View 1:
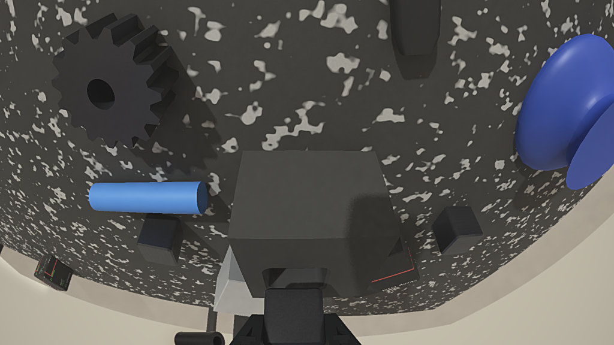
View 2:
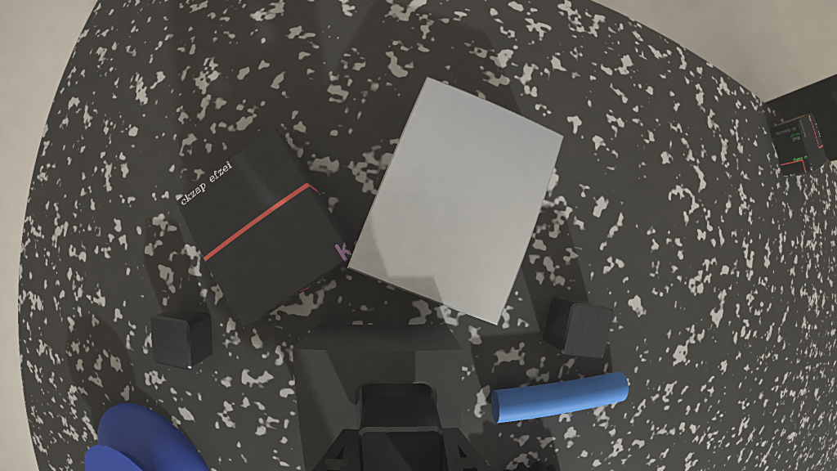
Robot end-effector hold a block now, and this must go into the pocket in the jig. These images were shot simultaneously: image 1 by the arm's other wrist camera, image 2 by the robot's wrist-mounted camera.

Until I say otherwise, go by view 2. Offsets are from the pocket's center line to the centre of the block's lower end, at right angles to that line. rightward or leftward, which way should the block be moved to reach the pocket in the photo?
leftward

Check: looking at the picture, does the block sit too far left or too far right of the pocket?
Too far right

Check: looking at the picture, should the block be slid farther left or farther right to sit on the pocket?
Farther left
